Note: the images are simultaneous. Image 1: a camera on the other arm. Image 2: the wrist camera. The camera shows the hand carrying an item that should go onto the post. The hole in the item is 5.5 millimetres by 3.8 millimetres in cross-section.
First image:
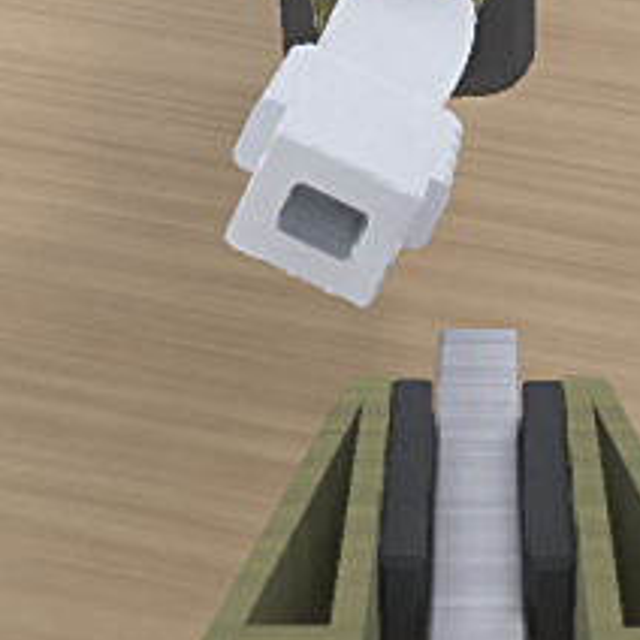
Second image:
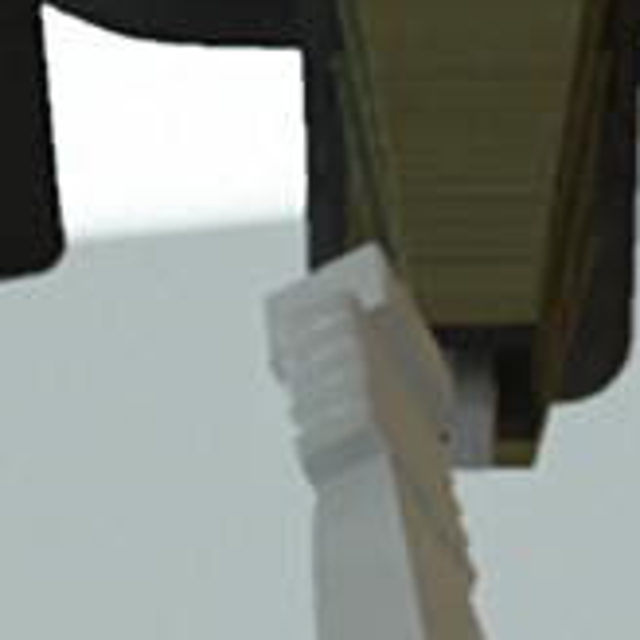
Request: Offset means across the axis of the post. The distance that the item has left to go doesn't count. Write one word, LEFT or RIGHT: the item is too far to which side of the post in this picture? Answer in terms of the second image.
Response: LEFT
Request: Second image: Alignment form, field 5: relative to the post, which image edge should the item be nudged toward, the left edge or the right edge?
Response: Right edge
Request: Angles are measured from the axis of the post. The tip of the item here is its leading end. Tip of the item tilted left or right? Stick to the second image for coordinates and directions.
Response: Left
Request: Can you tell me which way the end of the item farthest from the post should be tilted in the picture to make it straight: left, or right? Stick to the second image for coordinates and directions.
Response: Left
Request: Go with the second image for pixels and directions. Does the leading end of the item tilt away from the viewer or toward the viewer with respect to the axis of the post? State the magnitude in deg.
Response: 3 degrees toward
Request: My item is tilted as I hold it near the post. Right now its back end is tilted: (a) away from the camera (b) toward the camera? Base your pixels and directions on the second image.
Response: a
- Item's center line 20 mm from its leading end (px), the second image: [380, 475]
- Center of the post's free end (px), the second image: [470, 441]
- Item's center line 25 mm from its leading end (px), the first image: [367, 110]
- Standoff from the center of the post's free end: 2.5 mm
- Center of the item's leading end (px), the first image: [322, 221]
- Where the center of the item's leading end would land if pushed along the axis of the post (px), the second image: [355, 314]
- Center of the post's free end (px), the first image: [478, 349]
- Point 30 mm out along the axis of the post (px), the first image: [478, 152]
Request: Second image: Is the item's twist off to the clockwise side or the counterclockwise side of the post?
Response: counterclockwise
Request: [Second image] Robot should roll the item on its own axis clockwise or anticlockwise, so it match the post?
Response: clockwise
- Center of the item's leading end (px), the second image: [353, 328]
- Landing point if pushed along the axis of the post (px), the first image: [318, 240]
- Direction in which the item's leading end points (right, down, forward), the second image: [-0.10, -0.51, 0.85]
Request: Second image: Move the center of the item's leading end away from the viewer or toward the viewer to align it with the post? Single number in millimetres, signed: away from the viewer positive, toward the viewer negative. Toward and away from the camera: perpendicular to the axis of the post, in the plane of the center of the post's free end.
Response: 9.8
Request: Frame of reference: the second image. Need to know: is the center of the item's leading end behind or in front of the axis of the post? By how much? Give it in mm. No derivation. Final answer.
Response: 9.8 mm in front
